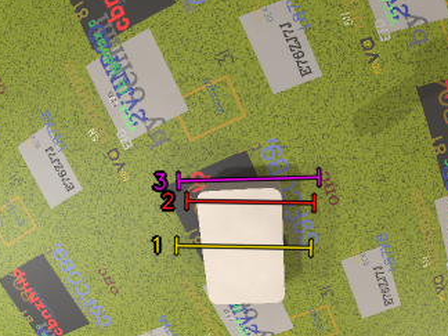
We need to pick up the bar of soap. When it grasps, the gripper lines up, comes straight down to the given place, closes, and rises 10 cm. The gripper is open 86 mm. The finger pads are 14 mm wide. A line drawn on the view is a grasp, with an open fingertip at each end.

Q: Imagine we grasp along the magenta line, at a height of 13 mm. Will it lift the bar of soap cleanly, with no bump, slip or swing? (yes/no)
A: no
